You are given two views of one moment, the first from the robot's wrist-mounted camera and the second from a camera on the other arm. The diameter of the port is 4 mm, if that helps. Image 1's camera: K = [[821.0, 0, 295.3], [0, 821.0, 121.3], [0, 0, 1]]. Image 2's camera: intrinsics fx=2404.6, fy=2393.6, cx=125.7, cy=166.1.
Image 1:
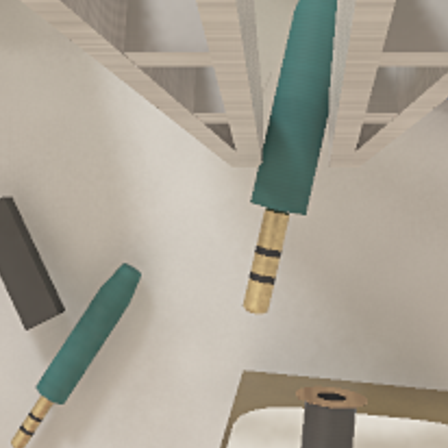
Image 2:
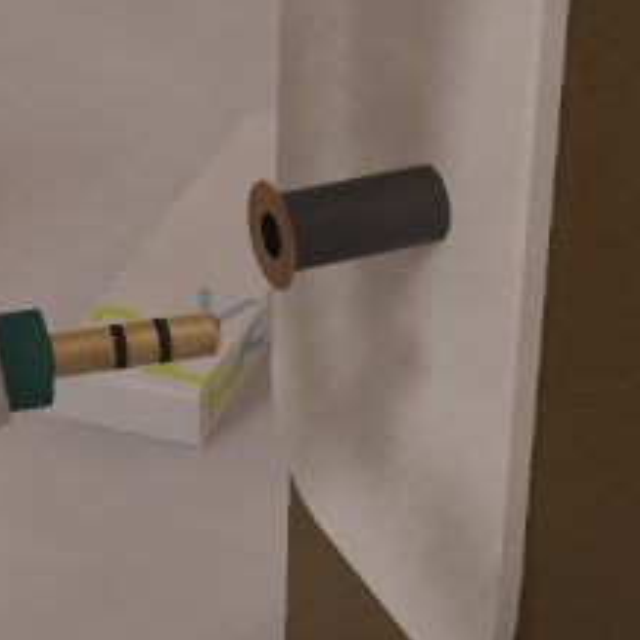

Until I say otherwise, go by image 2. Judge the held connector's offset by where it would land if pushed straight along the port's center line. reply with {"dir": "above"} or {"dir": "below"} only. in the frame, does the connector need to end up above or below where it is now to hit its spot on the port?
{"dir": "above"}

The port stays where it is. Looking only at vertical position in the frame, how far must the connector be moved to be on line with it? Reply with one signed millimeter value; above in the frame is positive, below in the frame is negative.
+7 mm

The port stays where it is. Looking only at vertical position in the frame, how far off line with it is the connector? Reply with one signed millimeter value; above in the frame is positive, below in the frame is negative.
-7 mm

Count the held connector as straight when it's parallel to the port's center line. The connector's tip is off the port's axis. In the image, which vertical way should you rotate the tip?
Up

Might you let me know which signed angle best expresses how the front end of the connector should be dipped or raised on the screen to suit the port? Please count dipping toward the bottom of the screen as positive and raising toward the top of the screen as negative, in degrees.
-4°

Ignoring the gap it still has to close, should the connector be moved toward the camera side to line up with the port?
No

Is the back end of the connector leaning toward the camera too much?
No

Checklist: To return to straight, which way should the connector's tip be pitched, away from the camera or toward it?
The tip should be pitched 6° away from the camera.

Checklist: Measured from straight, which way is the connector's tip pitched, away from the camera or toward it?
The tip is pitched 6° toward the camera.
